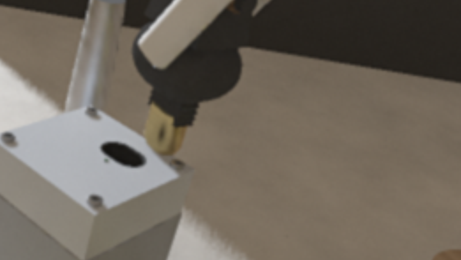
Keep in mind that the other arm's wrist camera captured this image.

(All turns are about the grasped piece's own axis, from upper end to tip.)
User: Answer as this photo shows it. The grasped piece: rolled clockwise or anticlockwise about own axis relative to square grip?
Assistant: Clockwise

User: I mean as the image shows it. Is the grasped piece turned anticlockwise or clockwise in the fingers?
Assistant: Clockwise

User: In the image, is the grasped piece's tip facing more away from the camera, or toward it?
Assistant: Away
